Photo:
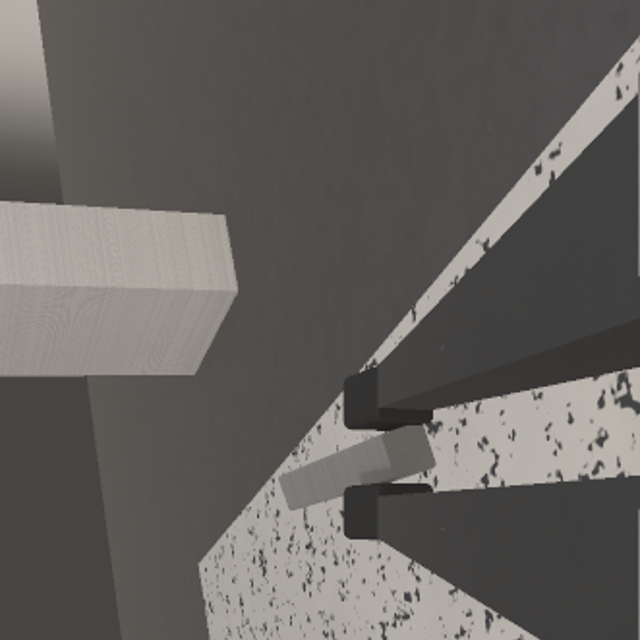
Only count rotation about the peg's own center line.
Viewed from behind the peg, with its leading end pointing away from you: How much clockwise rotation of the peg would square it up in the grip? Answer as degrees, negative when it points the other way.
18

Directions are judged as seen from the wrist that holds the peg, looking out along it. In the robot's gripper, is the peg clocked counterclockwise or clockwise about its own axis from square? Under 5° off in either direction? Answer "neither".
Counterclockwise

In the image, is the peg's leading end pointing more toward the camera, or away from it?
Away
